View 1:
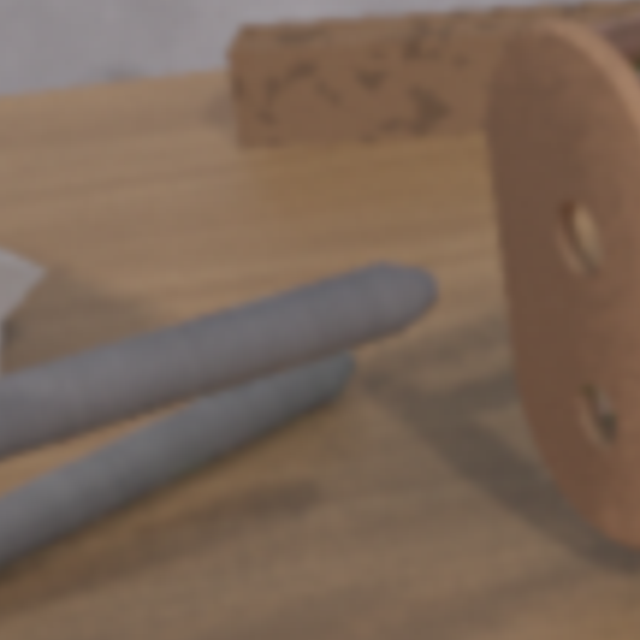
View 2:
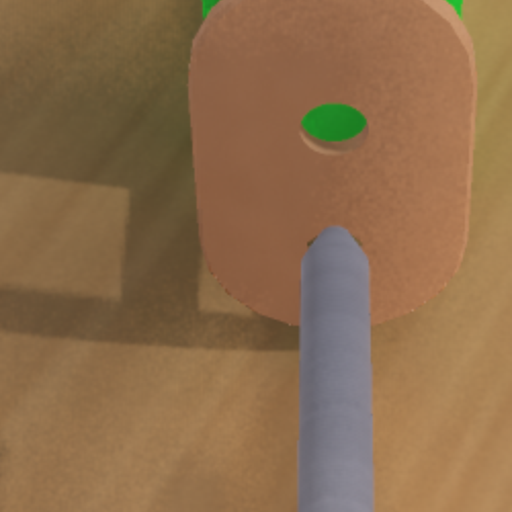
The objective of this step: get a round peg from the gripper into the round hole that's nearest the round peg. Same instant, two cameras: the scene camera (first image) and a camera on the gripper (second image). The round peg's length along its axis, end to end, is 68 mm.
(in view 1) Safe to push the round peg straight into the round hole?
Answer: Yes. It's lined up and straight, so guide it straight in.
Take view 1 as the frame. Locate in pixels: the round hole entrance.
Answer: (578, 239)
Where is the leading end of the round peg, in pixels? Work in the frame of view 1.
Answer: (429, 285)
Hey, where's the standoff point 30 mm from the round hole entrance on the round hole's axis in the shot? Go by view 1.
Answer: (217, 351)
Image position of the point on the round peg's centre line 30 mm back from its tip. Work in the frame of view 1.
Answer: (44, 405)
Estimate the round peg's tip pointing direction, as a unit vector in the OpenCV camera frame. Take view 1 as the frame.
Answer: [0.76, -0.29, 0.58]
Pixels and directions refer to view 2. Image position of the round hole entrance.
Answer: (334, 129)
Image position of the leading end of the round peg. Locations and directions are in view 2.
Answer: (334, 237)
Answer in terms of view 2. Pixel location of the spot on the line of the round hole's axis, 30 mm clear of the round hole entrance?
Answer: (335, 399)
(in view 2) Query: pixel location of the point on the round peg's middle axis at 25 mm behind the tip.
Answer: (335, 483)
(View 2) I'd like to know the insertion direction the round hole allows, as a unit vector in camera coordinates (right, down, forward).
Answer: [-0.01, -0.73, 0.69]
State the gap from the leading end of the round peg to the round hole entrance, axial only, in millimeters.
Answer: 12.9 mm
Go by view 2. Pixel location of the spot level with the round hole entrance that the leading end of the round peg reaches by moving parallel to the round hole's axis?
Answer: (334, 129)
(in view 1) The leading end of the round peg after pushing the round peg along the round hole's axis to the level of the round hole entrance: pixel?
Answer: (578, 239)
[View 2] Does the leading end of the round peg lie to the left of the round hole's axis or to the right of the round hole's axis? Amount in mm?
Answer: 0.0 mm
